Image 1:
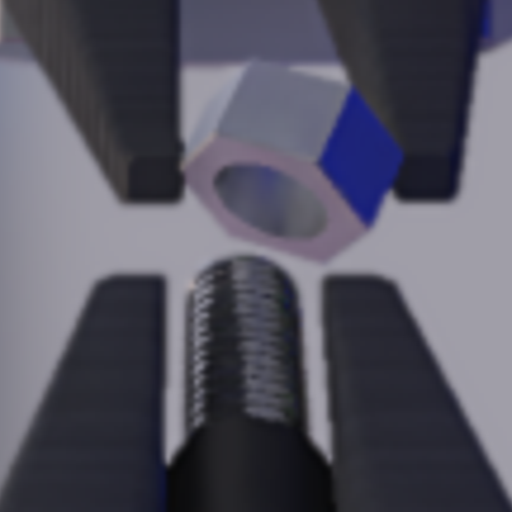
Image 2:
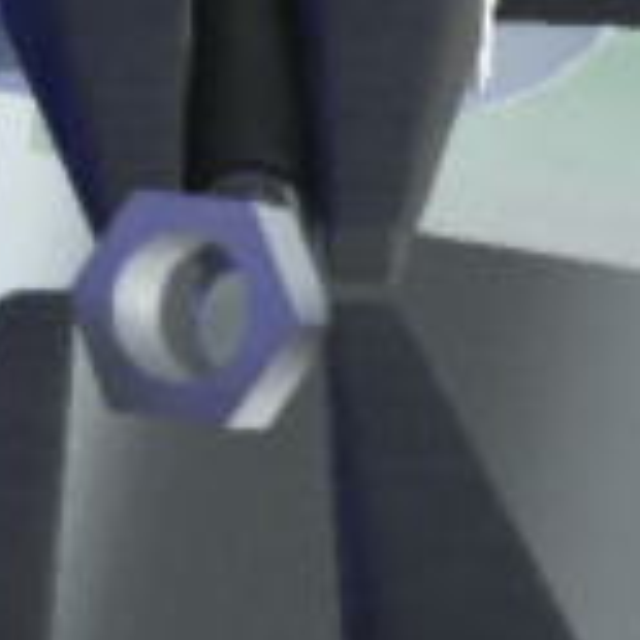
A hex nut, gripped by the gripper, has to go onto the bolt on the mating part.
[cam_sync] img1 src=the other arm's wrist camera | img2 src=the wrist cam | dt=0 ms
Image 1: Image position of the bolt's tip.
(242, 299)
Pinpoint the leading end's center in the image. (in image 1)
(270, 201)
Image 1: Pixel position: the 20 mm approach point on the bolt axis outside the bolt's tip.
(237, 145)
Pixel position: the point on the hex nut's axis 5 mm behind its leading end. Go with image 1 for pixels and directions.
(296, 146)
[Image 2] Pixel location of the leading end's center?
(222, 311)
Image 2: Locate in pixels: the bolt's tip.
(252, 325)
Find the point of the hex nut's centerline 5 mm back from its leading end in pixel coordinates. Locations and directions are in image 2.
(191, 308)
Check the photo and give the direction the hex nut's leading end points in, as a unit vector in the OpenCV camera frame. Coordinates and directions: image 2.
[0.40, 0.18, 0.90]
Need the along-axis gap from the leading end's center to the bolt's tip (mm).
6.5
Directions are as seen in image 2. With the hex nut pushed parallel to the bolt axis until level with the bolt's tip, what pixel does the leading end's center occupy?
(222, 270)
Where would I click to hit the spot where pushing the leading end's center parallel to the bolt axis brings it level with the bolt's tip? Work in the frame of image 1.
(273, 254)
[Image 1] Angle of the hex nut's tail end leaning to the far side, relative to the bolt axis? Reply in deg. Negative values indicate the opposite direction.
-24
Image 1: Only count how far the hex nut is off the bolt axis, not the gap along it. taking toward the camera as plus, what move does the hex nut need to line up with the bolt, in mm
-3.5 mm
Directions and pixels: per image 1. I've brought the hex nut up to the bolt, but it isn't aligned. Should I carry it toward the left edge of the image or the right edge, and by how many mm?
The left edge, 2.2 mm
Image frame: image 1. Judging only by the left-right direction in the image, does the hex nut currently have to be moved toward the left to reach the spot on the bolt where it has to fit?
Yes
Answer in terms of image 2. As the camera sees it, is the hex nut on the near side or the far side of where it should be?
the near side
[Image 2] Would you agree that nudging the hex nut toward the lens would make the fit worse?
Yes
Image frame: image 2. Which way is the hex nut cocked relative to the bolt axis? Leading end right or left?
Right
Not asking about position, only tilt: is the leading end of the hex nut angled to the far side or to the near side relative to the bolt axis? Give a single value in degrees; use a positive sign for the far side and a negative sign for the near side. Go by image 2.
+26
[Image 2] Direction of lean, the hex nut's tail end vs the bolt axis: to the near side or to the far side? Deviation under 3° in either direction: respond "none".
Near side
